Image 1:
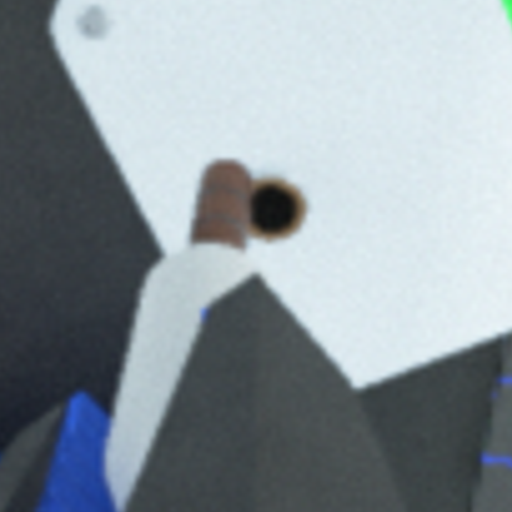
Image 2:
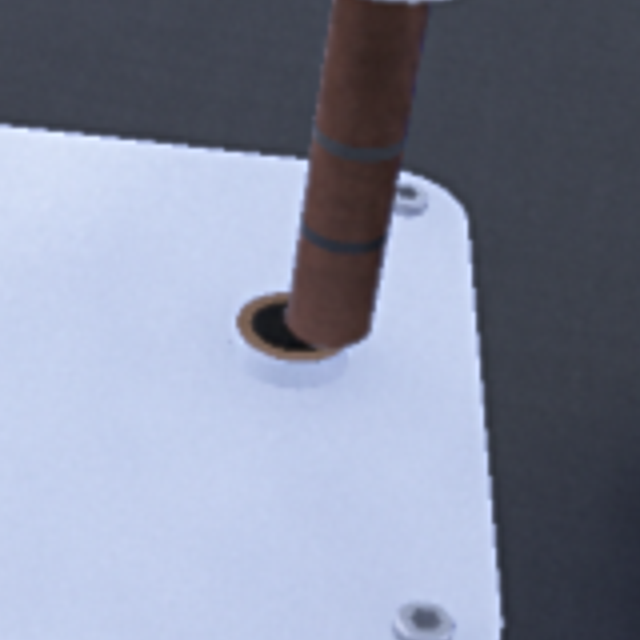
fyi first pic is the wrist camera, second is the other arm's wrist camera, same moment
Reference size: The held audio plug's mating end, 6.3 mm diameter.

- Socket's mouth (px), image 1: (271, 209)
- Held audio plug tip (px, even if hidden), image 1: (226, 179)
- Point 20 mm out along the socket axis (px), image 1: (264, 286)
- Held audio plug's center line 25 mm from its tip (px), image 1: (212, 279)
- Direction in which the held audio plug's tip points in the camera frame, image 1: [-0.02, -0.29, 0.96]
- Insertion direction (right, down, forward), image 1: [-0.01, -0.29, 0.96]
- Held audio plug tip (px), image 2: (327, 331)
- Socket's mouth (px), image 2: (293, 327)
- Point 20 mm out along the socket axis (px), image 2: (329, 102)
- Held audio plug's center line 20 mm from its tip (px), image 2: (367, 91)
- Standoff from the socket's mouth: 5.7 mm
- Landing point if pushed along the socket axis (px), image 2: (316, 392)
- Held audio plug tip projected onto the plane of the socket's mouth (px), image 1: (229, 160)

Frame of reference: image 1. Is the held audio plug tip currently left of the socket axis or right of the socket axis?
Left

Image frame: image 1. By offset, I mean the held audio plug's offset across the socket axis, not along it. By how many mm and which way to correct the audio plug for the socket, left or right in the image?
5.7 mm right

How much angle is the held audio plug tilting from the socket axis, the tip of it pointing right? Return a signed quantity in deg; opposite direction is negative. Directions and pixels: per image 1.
0

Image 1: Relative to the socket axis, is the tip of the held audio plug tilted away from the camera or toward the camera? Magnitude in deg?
0 deg

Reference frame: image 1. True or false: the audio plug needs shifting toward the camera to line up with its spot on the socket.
False

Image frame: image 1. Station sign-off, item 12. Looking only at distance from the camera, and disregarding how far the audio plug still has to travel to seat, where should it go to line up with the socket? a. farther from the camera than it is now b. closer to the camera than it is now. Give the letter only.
a
